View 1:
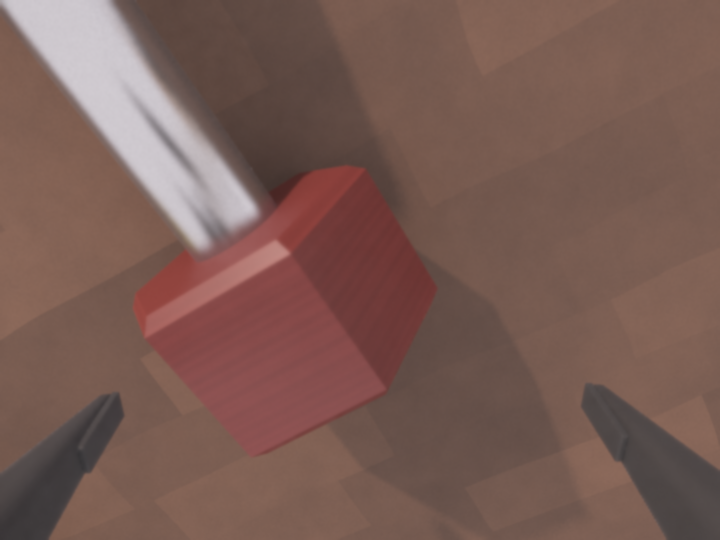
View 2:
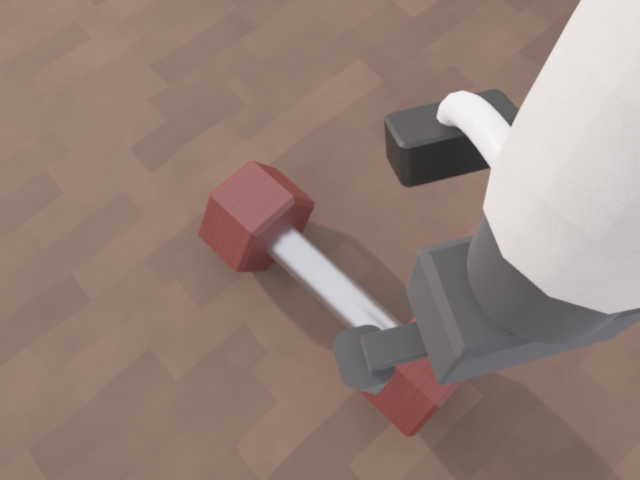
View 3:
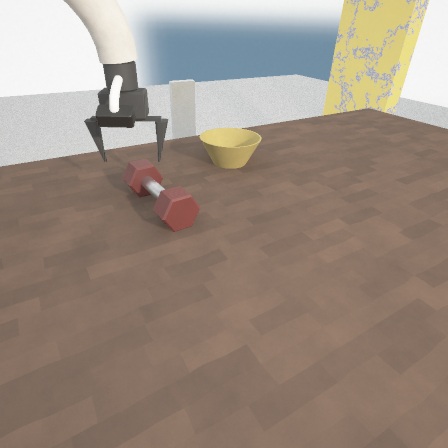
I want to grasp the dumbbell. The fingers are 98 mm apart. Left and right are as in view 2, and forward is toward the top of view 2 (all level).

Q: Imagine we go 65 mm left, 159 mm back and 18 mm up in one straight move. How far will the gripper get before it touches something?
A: All the way
